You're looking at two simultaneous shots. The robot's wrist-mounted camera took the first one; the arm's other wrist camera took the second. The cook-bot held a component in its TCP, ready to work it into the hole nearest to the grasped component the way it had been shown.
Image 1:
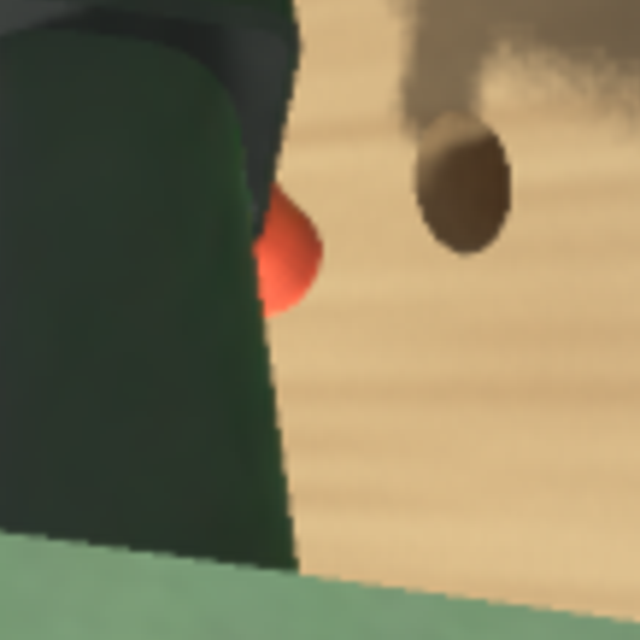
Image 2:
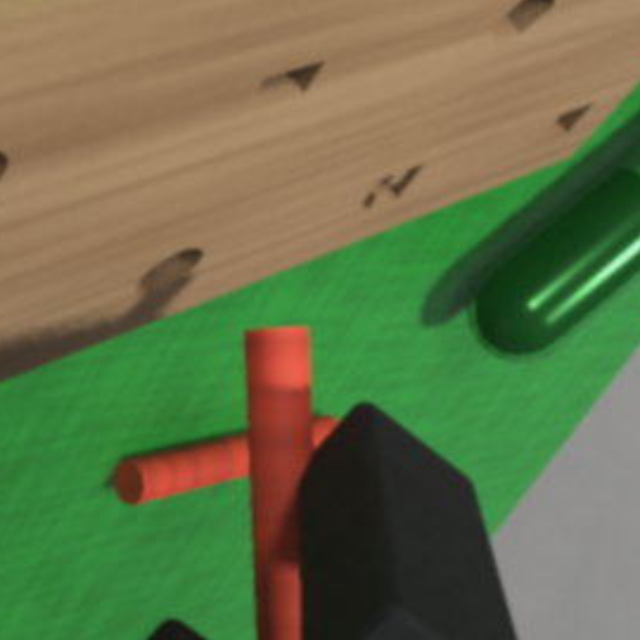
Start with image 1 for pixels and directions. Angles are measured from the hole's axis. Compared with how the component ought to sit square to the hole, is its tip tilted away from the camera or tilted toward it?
Away from the camera
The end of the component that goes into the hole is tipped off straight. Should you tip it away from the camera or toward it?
toward
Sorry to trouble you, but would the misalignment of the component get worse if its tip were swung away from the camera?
Yes
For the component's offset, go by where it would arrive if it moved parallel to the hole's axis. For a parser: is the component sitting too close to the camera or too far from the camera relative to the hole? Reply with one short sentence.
It is too far from the camera.
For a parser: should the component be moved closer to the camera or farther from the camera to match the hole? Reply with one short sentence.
It should be moved closer to the camera.
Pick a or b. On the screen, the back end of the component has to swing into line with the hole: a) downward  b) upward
a
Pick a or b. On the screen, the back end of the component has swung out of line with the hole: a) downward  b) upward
b
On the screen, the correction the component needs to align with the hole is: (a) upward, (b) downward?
(a) upward
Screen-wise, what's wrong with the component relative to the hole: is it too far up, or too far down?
It's too far down on the screen.
